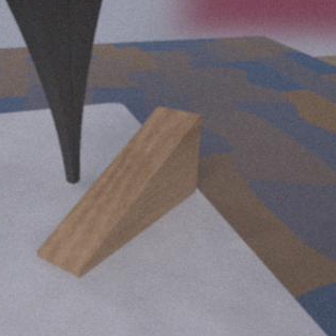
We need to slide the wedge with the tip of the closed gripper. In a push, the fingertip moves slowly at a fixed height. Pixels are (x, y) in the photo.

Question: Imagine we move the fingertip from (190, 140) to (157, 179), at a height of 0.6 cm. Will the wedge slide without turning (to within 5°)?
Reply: Yes
